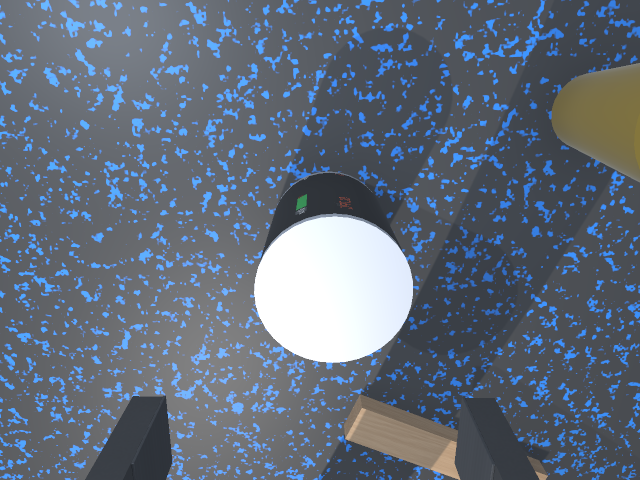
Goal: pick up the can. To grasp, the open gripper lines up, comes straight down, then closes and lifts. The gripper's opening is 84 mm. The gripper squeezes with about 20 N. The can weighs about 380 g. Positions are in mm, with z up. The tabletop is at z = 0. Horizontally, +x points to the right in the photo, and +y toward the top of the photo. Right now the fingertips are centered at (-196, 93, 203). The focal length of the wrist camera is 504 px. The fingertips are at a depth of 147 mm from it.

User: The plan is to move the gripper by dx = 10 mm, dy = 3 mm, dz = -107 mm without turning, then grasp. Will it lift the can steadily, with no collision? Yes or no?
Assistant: Yes
